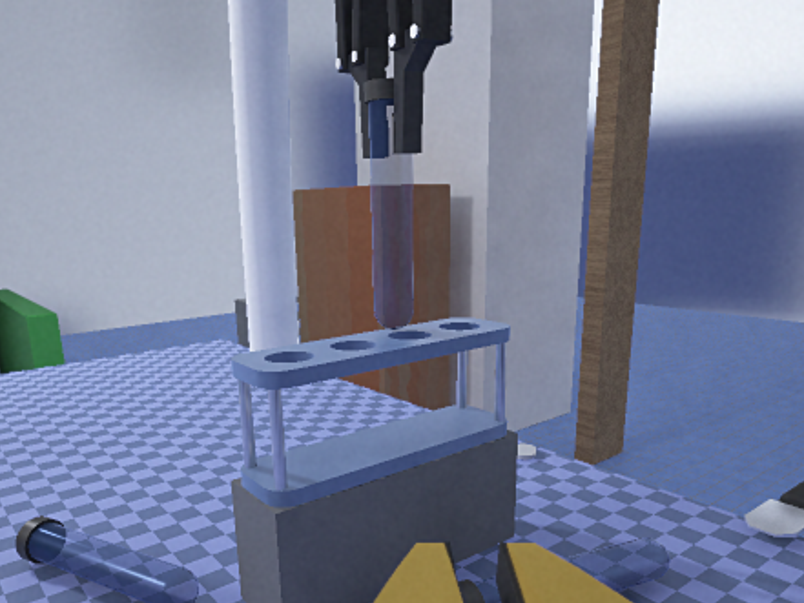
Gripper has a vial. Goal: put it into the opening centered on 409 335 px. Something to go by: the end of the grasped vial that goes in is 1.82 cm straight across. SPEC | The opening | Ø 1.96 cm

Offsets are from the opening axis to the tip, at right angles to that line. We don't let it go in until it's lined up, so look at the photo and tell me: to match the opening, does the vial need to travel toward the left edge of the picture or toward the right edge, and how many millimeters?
Toward the right edge, 7.0 mm
